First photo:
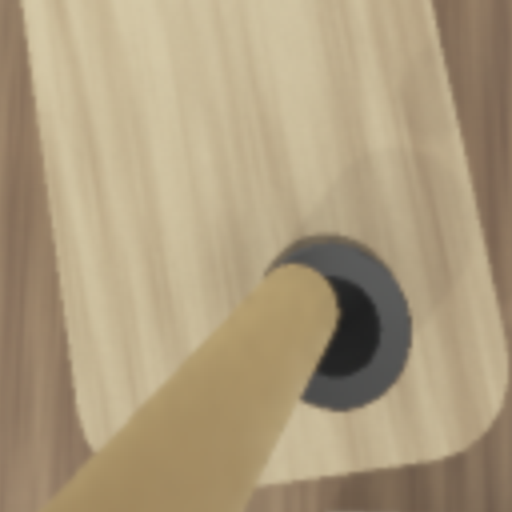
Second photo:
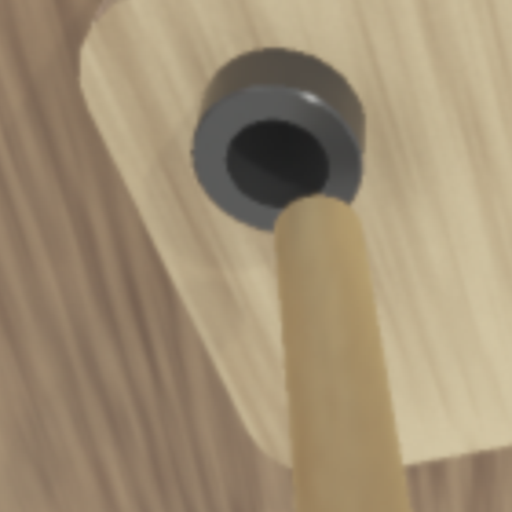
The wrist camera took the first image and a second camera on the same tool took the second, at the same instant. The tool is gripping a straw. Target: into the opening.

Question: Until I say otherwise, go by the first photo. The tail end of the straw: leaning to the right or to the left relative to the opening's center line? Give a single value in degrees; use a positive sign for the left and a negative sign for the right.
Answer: 7
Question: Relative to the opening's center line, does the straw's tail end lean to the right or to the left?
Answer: left
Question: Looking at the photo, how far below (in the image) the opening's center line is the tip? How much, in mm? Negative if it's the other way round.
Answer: -3.4
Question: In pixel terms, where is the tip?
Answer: (295, 308)
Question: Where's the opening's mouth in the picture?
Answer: (333, 326)
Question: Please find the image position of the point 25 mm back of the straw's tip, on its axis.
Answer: (267, 349)
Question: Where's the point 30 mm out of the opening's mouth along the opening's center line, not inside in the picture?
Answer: (346, 382)
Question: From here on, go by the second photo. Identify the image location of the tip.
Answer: (318, 234)
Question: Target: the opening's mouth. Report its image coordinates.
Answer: (277, 165)
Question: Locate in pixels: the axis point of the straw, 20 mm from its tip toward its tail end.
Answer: (333, 348)
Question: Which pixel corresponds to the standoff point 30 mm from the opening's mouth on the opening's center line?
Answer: (251, 330)
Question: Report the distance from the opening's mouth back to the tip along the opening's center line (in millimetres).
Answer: 9.2
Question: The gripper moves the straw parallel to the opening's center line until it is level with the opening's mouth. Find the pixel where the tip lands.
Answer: (323, 188)
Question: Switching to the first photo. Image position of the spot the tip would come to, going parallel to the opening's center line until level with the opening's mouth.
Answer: (294, 295)
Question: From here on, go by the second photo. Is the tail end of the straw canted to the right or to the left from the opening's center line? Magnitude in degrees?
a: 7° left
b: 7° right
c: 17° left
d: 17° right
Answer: b
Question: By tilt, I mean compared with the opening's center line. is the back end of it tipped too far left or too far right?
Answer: right
